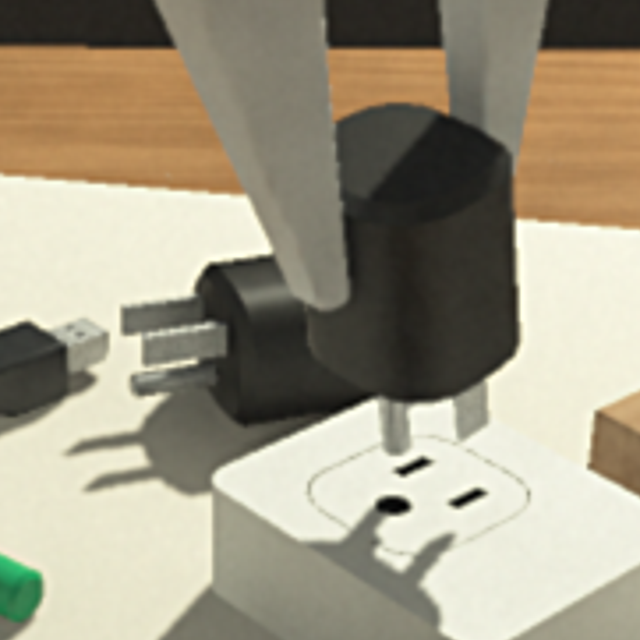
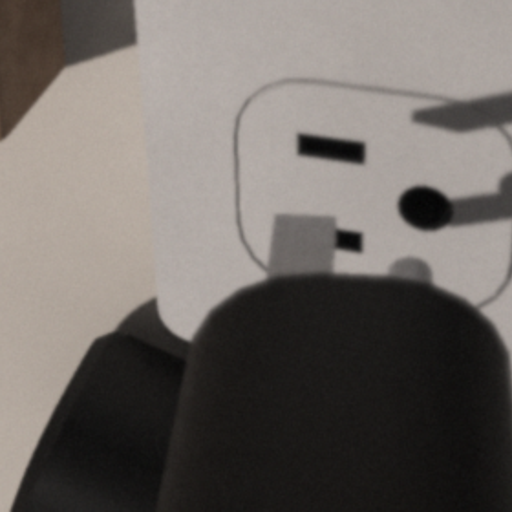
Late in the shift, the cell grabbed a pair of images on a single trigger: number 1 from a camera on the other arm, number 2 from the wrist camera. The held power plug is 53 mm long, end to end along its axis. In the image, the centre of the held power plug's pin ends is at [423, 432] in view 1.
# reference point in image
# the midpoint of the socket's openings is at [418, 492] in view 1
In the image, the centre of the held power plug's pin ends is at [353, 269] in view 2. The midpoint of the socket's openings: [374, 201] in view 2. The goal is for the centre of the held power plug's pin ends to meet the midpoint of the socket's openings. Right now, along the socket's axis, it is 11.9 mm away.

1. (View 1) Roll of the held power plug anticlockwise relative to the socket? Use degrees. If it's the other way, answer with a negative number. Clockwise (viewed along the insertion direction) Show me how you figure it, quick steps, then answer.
Across its tip, its midline runs from [386, 456] to [458, 408]
Matched to the socket, that would run from [387, 456] to [457, 408]
So it's rolled about 1° clockwise
Final answer: -1
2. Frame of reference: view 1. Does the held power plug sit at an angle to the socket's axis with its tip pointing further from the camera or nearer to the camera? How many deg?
Further, 8 degrees
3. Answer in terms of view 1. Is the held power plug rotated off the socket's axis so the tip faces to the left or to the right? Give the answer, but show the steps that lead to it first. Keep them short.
Tip at [423, 432]
50 mm back along its center line: [400, 169]
If it were straight, that would be at [443, 148]
The difference has a component of 41.2 px to the left
At about 6.69 px/mm, that's 41.2 / 6.69 = 6.2 mm
Its rear end leans asin(6.2 / 50) = 7° that way, so its tip points to the right
Final answer: Right
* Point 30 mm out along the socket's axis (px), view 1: [430, 333]
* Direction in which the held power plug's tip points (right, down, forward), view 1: [0.08, 0.80, 0.60]
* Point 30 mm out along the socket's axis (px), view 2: [309, 400]
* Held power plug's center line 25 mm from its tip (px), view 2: [345, 464]
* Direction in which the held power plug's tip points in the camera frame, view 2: [0.03, -0.45, 0.89]
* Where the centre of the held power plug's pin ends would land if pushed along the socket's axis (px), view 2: [376, 199]
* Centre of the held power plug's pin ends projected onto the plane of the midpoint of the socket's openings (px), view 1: [418, 493]
